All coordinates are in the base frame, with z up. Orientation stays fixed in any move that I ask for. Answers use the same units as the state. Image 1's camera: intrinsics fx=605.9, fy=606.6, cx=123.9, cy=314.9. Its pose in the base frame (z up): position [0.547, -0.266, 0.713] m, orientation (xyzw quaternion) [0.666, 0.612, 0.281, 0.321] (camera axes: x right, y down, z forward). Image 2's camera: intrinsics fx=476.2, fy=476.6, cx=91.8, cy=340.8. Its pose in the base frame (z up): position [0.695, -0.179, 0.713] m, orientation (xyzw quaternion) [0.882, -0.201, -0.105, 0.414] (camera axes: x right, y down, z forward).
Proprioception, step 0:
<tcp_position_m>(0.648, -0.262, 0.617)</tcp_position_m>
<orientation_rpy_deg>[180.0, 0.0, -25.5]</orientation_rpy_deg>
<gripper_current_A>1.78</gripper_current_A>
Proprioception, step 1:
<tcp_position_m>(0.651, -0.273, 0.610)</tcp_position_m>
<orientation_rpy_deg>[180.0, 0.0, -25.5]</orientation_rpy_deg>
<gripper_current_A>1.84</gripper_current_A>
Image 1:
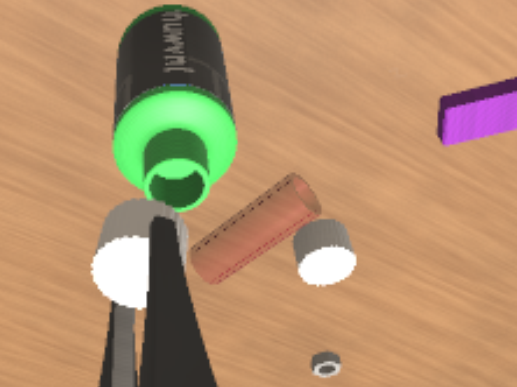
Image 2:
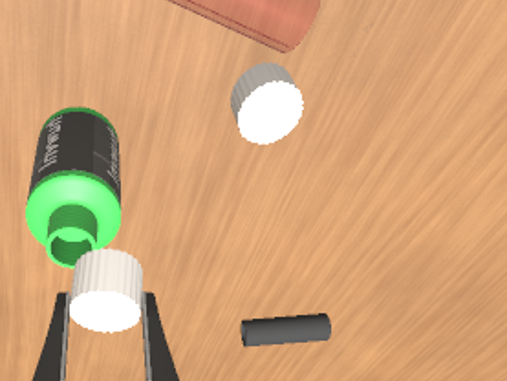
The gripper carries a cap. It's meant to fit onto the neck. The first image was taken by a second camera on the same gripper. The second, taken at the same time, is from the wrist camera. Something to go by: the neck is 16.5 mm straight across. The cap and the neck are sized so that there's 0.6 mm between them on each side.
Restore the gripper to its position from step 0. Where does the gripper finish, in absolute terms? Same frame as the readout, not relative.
(0.648, -0.262, 0.617)
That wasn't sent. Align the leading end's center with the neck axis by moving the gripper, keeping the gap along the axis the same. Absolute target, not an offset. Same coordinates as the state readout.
(0.642, -0.264, 0.610)
